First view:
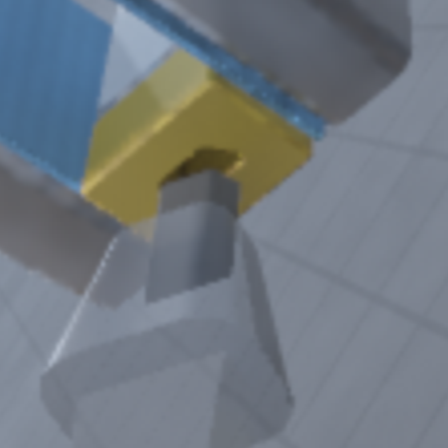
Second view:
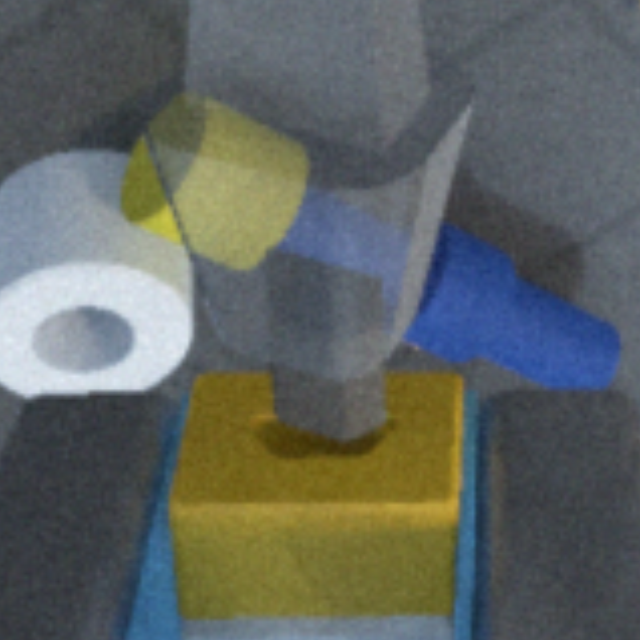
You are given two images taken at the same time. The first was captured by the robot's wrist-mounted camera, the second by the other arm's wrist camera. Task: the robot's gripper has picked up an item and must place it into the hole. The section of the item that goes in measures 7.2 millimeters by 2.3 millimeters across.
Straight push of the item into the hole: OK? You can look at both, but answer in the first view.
Not yet. Roll the item 22 degrees counterclockwise, as seen from its rear end. Then guide it straight in.
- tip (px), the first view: (194, 187)
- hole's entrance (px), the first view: (195, 176)
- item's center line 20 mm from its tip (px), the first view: (170, 377)
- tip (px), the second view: (320, 418)
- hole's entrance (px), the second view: (321, 435)
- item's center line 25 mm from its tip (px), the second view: (306, 50)
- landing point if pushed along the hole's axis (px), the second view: (321, 435)
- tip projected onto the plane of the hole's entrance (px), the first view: (195, 176)
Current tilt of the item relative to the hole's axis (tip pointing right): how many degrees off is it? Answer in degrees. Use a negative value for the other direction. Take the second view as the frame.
0
